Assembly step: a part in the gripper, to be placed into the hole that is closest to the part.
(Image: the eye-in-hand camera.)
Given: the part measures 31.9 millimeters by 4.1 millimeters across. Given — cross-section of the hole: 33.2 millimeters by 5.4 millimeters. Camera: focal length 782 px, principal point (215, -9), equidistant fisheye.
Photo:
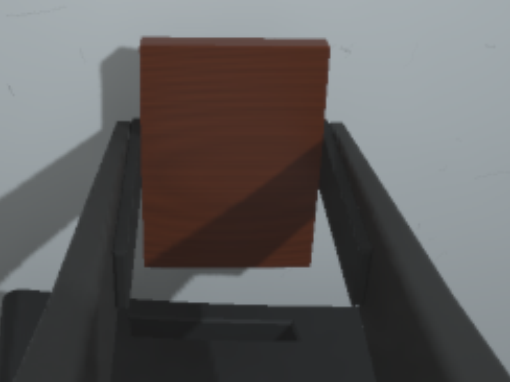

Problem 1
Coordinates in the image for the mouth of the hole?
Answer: (215, 329)
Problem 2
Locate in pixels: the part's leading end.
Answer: (227, 262)
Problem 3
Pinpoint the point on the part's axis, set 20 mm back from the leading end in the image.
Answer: (230, 175)
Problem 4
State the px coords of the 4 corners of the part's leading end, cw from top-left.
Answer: (145, 255), (307, 255), (310, 267), (143, 268)
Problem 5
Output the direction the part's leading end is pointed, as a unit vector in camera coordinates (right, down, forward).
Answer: [-0.02, 0.96, 0.29]
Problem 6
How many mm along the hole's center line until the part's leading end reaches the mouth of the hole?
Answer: 12 mm
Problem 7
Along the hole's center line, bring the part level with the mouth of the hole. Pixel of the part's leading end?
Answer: (213, 308)
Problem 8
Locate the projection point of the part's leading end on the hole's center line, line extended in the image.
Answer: (230, 282)
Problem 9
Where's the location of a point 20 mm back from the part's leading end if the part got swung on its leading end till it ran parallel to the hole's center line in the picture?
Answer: (252, 175)
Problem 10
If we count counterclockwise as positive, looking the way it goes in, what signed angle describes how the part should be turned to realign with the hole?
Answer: 10°
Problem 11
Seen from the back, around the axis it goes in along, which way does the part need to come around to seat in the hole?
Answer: Counterclockwise
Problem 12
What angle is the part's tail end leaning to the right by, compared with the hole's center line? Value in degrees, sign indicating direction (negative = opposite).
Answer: -11
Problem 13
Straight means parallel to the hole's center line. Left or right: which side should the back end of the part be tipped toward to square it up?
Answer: Right
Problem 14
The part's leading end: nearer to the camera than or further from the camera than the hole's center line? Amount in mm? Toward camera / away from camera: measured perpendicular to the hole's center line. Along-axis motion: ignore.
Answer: 6 mm further
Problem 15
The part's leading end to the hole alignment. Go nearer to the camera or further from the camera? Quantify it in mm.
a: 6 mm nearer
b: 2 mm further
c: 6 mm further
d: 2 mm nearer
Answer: a
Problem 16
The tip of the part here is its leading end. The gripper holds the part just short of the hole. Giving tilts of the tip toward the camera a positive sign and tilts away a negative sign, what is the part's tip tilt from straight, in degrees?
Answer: -4°
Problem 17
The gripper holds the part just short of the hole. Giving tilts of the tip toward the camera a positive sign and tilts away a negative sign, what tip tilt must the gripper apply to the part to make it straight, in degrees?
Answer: +4°
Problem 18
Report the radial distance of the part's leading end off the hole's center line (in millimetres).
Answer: 6
